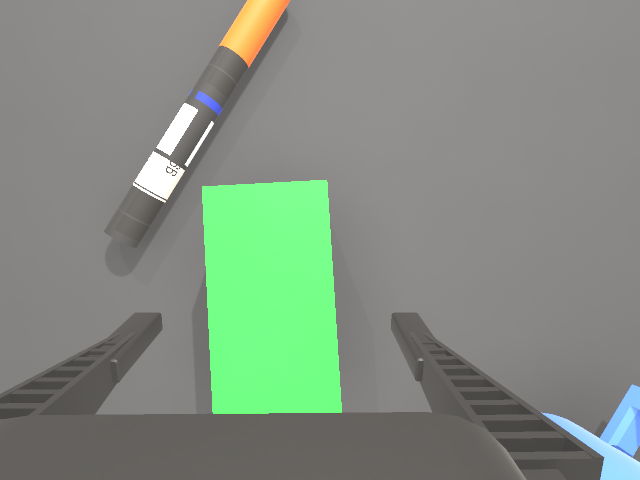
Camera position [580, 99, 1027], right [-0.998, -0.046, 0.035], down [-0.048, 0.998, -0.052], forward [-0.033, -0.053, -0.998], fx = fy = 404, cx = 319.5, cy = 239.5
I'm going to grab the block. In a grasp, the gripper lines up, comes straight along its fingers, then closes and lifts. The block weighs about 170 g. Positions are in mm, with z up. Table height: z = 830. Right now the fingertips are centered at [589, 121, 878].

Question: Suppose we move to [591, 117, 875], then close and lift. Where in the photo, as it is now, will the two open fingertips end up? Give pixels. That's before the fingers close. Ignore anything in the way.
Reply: [160, 307] and [384, 308]

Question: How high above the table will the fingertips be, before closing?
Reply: 45 mm

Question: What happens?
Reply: It's held firmly, and lifts cleanly.

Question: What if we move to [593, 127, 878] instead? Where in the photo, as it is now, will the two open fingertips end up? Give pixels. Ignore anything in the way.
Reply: [150, 337] and [379, 337]

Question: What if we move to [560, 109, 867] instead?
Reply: [249, 290] and [458, 290]

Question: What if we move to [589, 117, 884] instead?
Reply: [156, 311] and [395, 311]

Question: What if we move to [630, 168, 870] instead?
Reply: [50, 442] and [275, 440]
